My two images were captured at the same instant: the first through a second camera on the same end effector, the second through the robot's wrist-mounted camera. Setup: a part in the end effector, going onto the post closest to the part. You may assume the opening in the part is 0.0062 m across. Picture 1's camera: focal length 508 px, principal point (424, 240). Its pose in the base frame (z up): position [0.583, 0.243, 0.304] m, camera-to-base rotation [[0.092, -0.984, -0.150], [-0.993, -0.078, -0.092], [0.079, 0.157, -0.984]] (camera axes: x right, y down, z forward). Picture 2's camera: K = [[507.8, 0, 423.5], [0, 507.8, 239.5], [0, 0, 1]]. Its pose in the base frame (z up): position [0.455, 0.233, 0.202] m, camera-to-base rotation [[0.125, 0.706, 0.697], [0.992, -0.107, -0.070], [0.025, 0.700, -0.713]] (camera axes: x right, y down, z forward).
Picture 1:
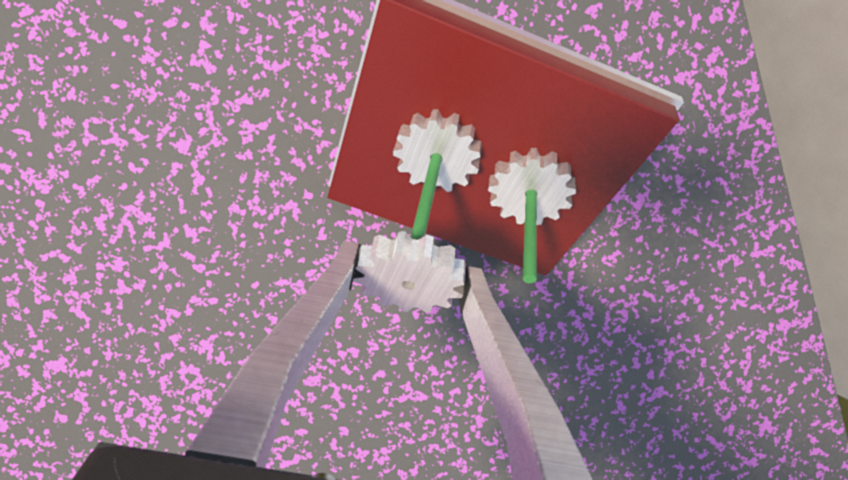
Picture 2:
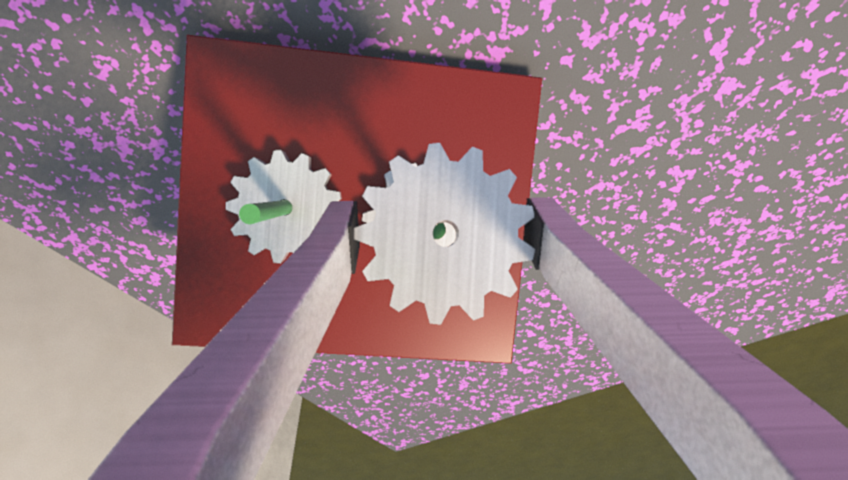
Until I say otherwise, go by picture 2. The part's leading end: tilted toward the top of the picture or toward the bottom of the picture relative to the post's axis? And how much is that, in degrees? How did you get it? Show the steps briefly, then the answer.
Leading end at (443, 234)
10 mm back along its center line: (446, 233)
If it were straight, that would be at (449, 238)
The difference has a component of 5.1 px toward the top of the picture
At about 4.33 px/mm, that's 5.1 / 4.33 = 1.2 mm
Its back end leans asin(1.2 / 10) = 7° that way, so its leading end points toward the bottom of the picture
Answer: Down, 7°
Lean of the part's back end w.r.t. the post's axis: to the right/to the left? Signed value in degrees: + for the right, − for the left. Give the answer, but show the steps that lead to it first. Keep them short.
Leading end at (443, 234)
10 mm back along its center line: (446, 233)
If it were straight, that would be at (449, 238)
The difference has a component of 3.4 px to the left
At about 4.3 px/mm, that's 3.4 / 4.3 = 0.8 mm
Its back end leans asin(0.8 / 10) = 5° that way, so its leading end points to the right
Answer: -5
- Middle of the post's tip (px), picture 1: (417, 239)
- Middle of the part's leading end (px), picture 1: (411, 265)
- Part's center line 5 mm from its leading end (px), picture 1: (409, 275)
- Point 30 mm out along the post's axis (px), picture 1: (403, 297)
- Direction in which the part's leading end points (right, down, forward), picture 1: [0.11, -0.80, 0.59]
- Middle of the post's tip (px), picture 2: (436, 229)
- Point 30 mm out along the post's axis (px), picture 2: (454, 240)
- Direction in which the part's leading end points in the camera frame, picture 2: [-0.03, 0.02, 1.00]
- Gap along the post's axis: 14.2 mm
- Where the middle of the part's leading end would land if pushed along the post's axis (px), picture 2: (436, 230)
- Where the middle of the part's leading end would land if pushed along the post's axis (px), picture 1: (417, 239)
